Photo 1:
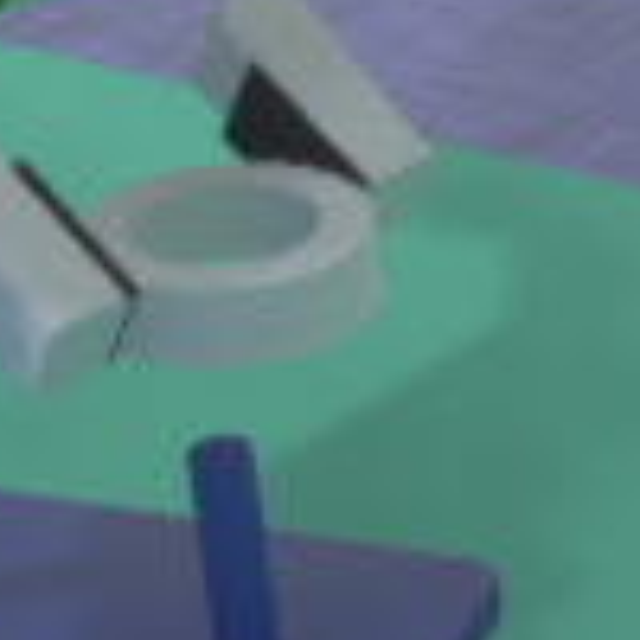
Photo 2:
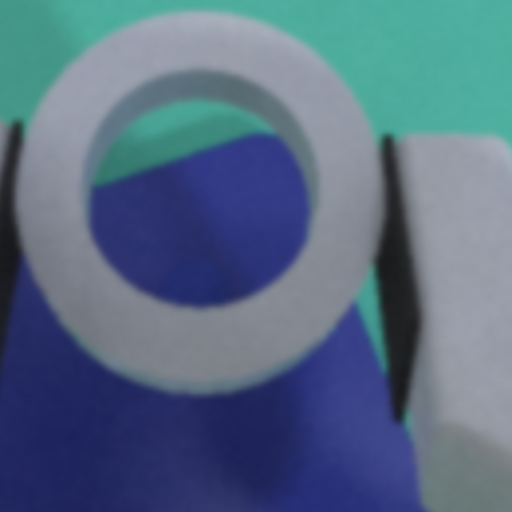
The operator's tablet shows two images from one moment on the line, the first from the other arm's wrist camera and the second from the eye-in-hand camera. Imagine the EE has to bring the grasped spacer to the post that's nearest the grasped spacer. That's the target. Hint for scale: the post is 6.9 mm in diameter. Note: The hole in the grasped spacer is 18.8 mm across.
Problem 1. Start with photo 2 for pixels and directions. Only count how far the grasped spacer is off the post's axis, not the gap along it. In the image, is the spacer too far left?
Yes

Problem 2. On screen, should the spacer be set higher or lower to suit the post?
lower

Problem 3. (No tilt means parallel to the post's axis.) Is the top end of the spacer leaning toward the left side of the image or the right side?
Left side

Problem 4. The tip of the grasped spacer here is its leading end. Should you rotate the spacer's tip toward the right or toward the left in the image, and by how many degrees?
Toward the left, 3°

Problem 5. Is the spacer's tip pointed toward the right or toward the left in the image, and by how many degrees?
Toward the right, 3°
